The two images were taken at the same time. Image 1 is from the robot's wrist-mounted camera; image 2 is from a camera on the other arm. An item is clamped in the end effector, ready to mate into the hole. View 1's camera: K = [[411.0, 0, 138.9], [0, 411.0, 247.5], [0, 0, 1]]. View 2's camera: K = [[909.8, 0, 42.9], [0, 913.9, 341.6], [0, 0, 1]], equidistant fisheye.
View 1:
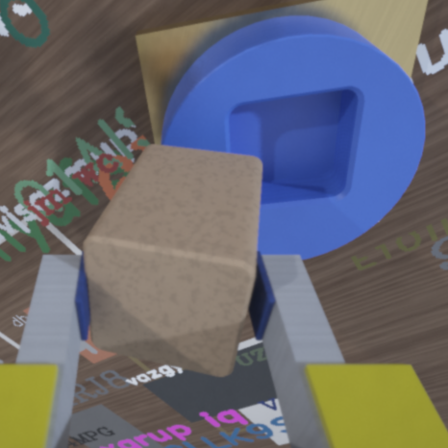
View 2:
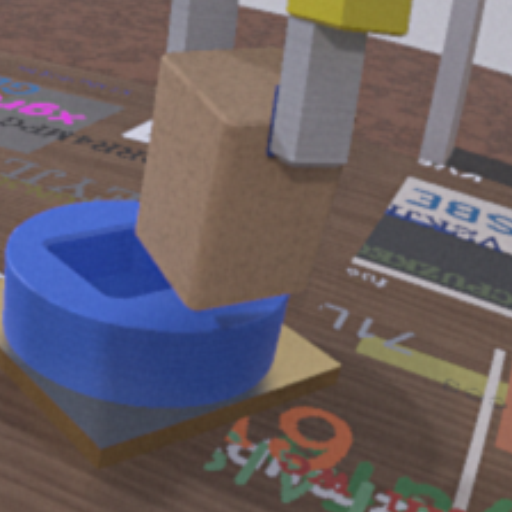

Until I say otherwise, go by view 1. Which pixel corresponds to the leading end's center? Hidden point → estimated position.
[196, 201]

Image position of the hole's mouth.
[290, 156]

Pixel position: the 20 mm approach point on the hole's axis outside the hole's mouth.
[303, 187]

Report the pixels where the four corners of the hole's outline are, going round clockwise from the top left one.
[228, 108], [361, 88], [345, 197], [233, 209]

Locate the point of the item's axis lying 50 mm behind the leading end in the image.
[165, 300]

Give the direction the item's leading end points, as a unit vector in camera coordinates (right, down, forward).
[0.26, -0.57, 0.78]

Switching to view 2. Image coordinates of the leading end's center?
[219, 260]

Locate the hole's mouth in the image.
[130, 257]

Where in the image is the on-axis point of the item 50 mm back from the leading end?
[255, 99]

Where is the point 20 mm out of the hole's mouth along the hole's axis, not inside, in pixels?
[138, 196]

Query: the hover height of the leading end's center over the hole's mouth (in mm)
13.2 mm

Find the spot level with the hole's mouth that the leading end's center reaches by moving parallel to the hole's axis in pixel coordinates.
[212, 302]

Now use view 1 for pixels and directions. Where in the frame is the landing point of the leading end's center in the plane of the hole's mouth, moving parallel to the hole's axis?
[196, 181]

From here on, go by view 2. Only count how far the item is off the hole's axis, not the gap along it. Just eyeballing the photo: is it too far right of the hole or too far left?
It's too far right.

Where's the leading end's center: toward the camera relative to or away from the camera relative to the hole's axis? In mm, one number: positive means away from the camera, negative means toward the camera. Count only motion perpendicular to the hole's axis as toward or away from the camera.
-20.7

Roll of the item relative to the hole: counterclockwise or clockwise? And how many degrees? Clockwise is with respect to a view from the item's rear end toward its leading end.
clockwise, 11.0 degrees

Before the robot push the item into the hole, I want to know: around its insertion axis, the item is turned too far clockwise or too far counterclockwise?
Too far clockwise

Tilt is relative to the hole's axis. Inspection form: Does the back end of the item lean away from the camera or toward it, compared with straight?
The back end leans 10.8° toward the camera.
